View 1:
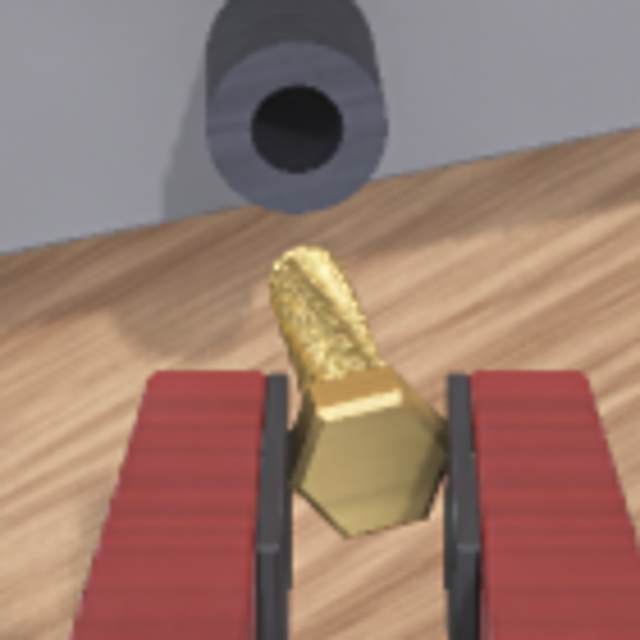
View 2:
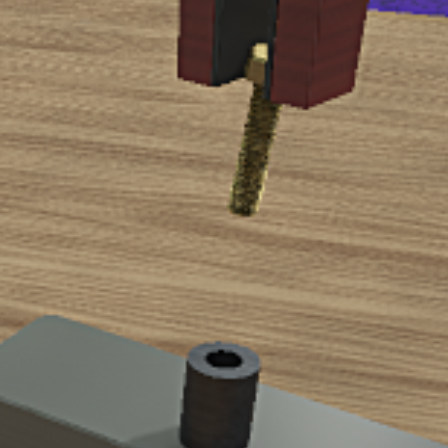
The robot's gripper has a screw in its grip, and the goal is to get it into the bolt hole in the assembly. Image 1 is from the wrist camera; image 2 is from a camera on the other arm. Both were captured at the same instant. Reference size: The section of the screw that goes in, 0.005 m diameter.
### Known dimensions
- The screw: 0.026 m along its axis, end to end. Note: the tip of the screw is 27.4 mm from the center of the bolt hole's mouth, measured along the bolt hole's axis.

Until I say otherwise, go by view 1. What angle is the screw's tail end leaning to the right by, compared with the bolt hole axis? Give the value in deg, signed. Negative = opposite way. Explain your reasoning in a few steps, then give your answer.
Tip at (307, 282)
20 mm back along its center line: (357, 422)
If it were straight, that would be at (320, 426)
The difference has a component of 37.1 px to the right
At about 18.51 px/mm, that's 37.1 / 18.51 = 2.0 mm
Its tail end leans asin(2.0 / 20) = 6° that way, so its tip points to the left
So: 6
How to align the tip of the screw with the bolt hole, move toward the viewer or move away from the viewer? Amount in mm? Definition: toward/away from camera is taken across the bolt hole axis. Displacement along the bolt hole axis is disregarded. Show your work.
View 1: tip at (307, 282), bolt hole at (297, 129)
View 2: tip at (242, 210), bolt hole at (223, 359)
Let g be the gap along the axis, d the offset away from view 1's camera, and s the offset to the right in view 1
s ≈ -0.2 mm
In view 1 it looks 9.3 mm out along the axis: 0.34 g + 0.94 d = 9.3
In view 2 it looks 24.0 mm out along the axis: 0.87 g - 0.42 d - 0.25 s = 24.0
Solving: g = 27.5 mm, d = -0.1 mm
So: 0.1 mm away
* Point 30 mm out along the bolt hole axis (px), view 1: (313, 300)
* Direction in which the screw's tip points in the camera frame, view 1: [-0.15, -0.35, 0.92]
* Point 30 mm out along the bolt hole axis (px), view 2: (245, 196)
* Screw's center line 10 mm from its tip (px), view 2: (255, 152)
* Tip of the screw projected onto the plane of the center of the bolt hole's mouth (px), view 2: (223, 358)
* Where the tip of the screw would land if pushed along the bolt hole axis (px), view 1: (293, 128)
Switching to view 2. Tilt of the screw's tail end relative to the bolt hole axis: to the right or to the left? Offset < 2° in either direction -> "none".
Right
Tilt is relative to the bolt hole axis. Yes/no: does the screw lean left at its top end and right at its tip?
no
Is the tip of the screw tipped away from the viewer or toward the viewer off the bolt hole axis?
Away
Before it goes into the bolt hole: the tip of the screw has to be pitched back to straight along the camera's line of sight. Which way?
Toward the lens
